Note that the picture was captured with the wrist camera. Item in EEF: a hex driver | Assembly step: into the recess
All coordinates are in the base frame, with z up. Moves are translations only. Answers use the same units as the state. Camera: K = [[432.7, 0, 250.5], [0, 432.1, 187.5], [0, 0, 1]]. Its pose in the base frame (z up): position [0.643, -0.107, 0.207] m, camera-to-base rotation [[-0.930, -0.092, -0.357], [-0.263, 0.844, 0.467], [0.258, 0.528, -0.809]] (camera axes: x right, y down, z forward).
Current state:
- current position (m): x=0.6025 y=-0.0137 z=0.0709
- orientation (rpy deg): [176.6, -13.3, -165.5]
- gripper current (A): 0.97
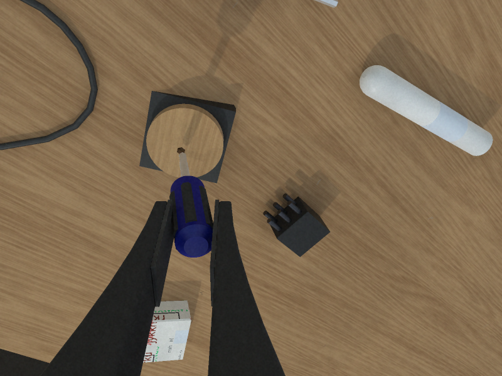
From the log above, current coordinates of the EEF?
x=0.6025 y=-0.0137 z=0.0709
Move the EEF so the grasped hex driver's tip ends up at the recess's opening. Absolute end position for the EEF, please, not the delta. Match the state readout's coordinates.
x=0.6026 y=-0.0138 z=0.0661
